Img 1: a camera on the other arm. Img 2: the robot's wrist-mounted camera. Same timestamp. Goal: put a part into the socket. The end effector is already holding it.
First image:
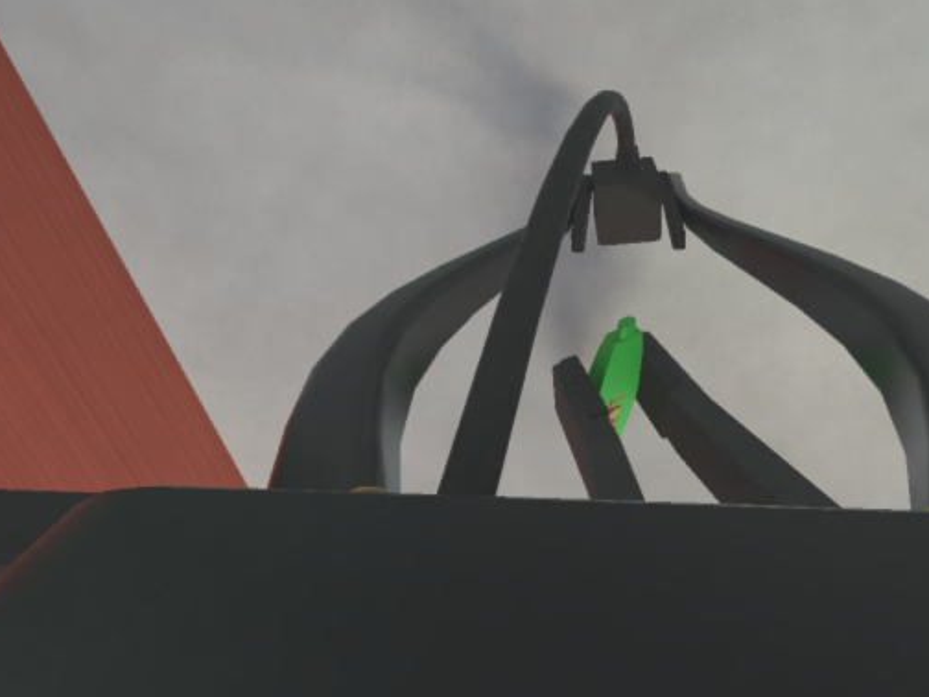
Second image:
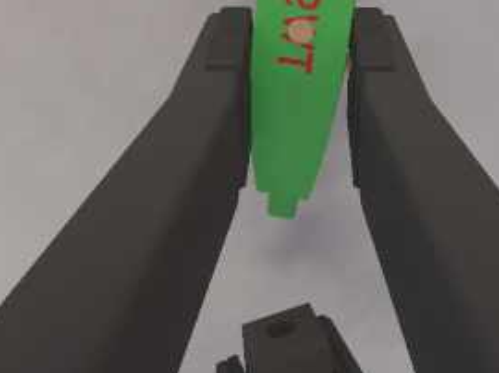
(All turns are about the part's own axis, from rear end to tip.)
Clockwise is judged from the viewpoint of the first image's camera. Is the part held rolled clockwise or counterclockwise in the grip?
Counterclockwise

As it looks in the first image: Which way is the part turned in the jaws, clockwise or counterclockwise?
Counterclockwise
